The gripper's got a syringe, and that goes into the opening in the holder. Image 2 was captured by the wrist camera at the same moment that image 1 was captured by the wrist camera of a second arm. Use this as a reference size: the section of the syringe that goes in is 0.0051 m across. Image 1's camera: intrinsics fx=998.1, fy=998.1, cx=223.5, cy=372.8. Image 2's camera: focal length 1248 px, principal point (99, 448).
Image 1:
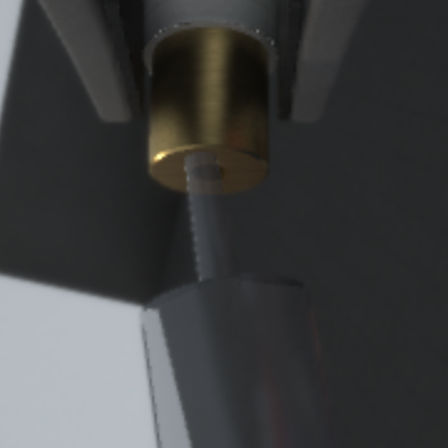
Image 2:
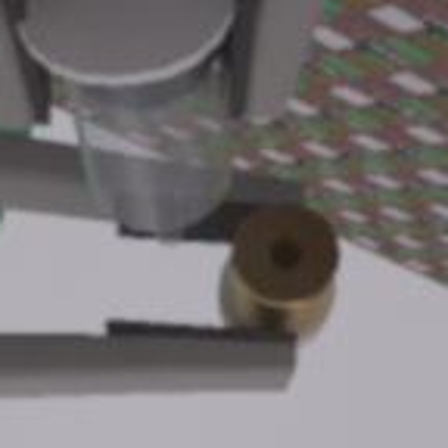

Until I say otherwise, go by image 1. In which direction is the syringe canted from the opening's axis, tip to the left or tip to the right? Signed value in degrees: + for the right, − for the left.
-9
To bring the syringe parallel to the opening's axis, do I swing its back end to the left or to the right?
Left
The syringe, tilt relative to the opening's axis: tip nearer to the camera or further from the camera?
Further
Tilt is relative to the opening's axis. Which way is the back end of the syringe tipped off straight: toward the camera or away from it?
The back end is tipped toward the camera.
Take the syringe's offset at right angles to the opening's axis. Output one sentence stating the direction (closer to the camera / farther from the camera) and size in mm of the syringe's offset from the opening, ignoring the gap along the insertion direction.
The syringe is 18.9 mm closer to the camera.
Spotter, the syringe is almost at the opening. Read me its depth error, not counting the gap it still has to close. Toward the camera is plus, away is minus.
+18.9 mm
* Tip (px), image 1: (200, 159)
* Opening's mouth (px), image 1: (209, 172)
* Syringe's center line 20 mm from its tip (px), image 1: (223, 304)
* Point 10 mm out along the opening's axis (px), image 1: (208, 236)
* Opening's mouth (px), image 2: (285, 253)
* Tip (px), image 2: (169, 236)
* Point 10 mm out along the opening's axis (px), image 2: (290, 232)
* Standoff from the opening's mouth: 6.4 mm
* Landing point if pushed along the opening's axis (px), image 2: (169, 249)
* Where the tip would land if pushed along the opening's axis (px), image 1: (201, 113)
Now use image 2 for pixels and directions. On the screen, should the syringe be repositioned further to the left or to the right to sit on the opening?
It should be repositioned further to the right.
